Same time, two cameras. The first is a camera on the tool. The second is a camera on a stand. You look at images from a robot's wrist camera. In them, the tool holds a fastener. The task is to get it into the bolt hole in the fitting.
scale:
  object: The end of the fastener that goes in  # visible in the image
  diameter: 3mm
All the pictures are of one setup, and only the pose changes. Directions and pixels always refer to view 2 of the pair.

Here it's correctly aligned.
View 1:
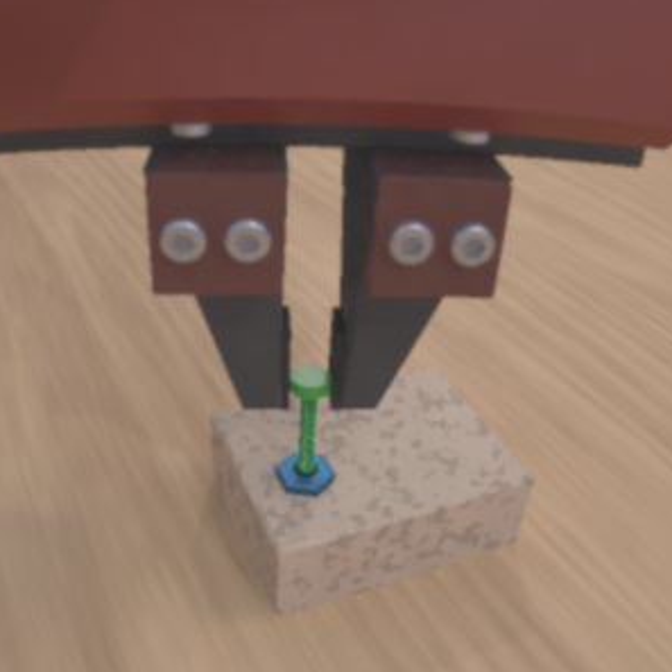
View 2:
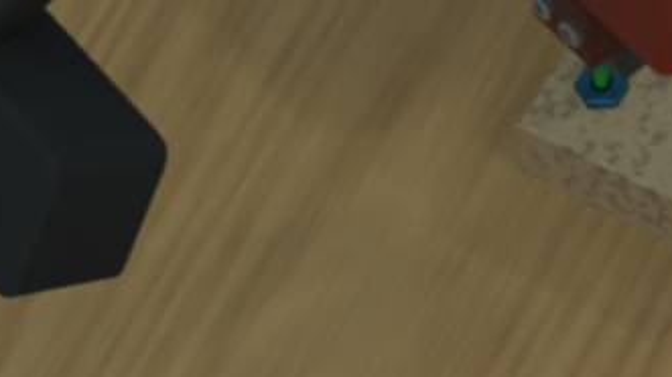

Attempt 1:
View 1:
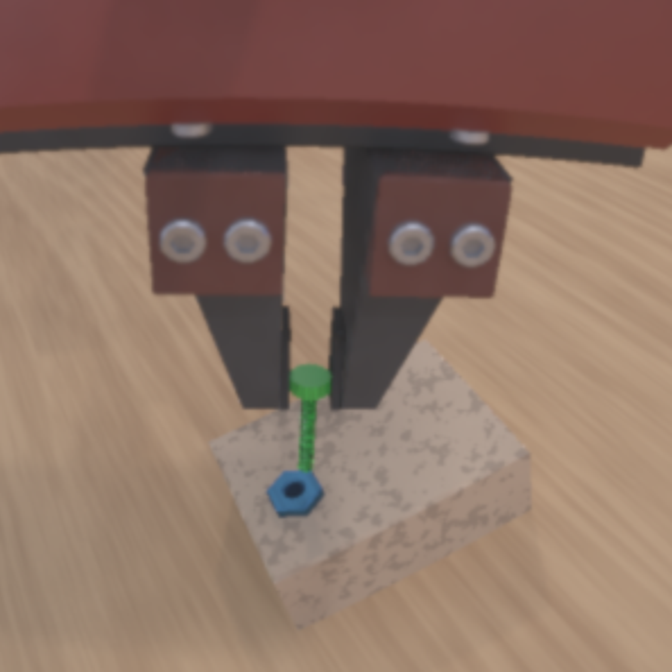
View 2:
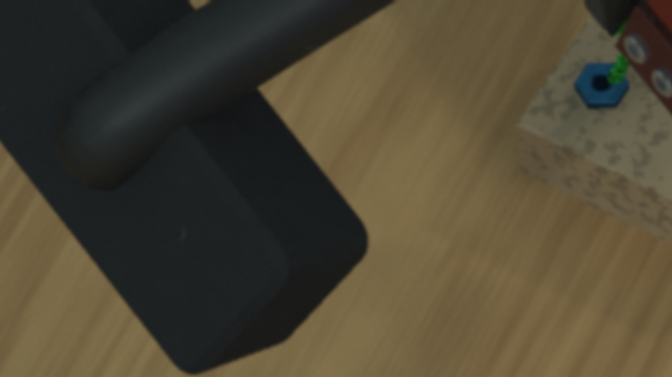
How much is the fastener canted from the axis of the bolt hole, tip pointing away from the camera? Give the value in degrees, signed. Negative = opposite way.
+10
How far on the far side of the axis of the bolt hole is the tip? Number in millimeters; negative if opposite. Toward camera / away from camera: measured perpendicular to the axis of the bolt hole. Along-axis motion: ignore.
-2
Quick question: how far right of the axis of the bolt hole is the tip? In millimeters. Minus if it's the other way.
+3
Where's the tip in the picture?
[614, 78]
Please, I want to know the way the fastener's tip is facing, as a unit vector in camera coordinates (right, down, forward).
[-0.29, 0.25, 0.92]

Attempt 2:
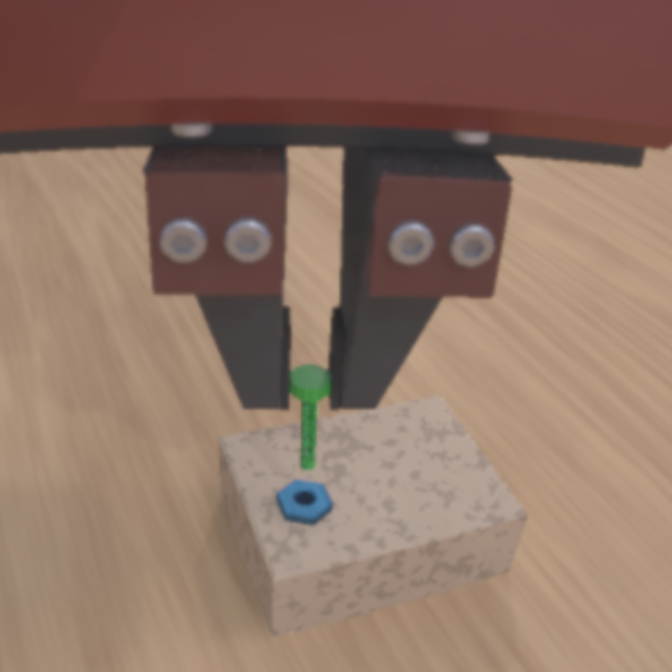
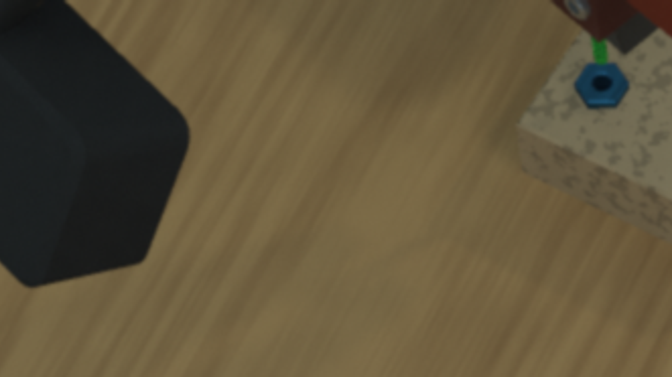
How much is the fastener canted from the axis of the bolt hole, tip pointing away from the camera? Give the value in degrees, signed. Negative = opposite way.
0
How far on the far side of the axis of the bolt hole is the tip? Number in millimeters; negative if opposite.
0
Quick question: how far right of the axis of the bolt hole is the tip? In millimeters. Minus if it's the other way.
0
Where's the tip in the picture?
[601, 59]
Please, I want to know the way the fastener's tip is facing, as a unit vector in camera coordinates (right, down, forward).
[0.02, 0.40, 0.92]

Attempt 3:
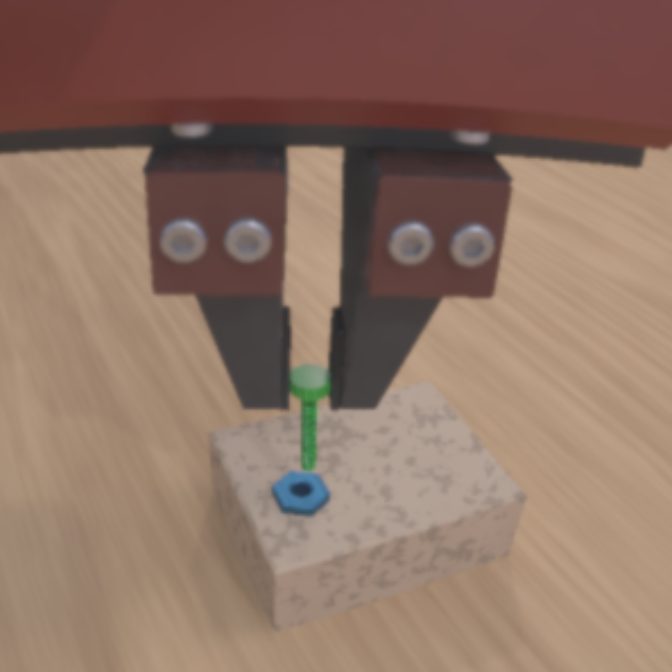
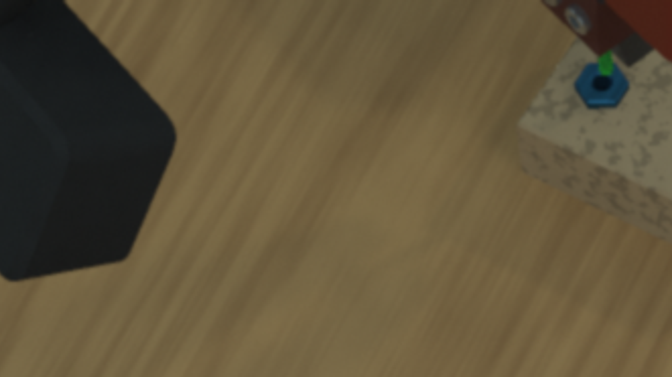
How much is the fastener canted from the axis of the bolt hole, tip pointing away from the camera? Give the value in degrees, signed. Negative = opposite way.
0
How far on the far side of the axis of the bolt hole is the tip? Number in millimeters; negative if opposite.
-1
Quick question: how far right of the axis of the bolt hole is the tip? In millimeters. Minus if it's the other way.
+1
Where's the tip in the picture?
[606, 69]
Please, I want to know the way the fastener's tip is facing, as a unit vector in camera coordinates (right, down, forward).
[0.00, 0.40, 0.92]

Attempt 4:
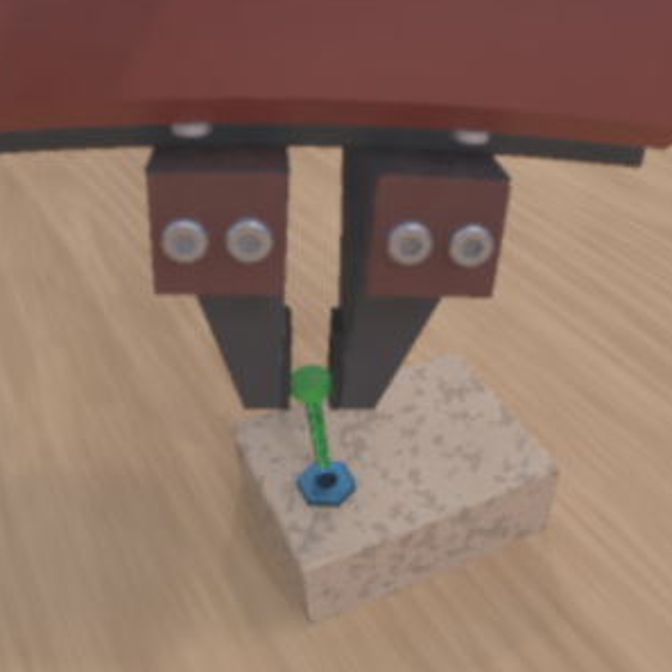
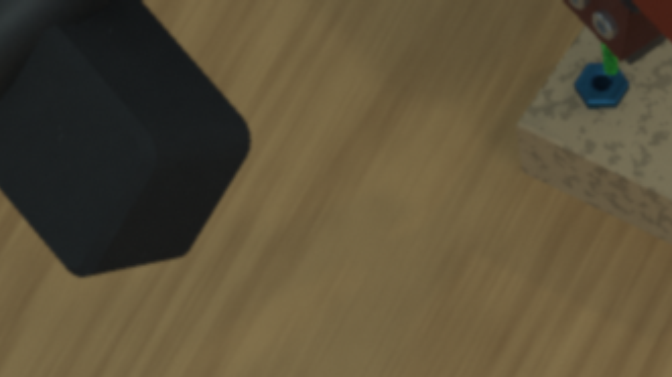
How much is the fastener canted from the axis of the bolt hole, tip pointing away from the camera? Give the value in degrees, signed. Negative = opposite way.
-3
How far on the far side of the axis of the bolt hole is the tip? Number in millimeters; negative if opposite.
+2
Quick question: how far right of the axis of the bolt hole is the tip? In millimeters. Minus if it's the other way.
+2
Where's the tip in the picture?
[611, 69]
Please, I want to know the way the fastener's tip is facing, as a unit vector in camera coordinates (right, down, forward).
[0.01, 0.44, 0.90]
